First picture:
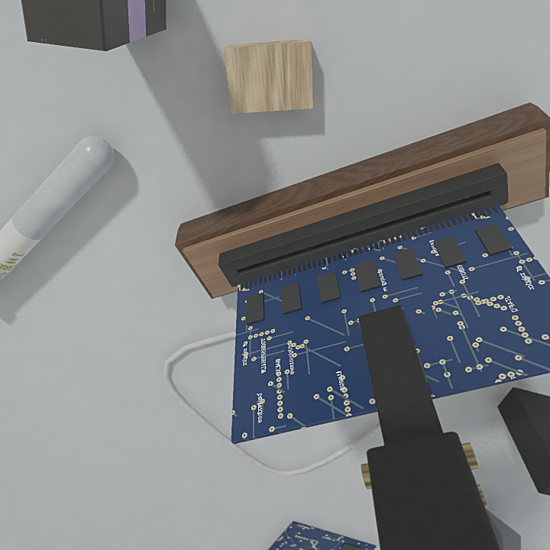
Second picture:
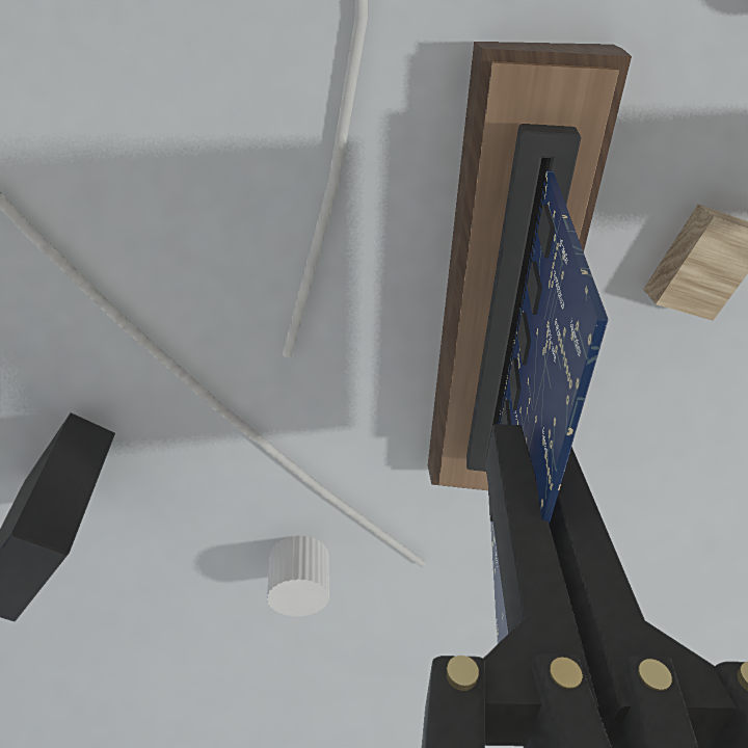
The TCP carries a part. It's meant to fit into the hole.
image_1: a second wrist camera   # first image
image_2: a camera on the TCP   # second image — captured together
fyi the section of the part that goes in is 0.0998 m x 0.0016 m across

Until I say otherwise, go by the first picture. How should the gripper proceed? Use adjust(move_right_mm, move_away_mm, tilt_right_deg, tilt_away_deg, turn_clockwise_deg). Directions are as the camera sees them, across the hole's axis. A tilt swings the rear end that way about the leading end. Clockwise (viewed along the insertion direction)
adjust(0.0, 0.0, 0, 1, 0)
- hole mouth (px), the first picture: x=357, y=235
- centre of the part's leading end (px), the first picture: x=360, y=248
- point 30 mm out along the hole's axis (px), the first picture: x=371, y=289
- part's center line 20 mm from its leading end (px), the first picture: x=370, y=284
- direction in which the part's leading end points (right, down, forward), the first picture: [-0.03, -0.67, 0.74]
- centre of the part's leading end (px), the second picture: x=515, y=348
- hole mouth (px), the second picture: x=513, y=333
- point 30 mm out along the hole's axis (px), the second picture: x=520, y=397
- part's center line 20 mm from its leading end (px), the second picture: x=520, y=392
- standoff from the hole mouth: 7.8 mm
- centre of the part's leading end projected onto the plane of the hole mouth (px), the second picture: x=513, y=333
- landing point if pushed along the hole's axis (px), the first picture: x=357, y=235

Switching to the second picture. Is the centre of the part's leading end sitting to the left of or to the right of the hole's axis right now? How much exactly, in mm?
0.0 mm
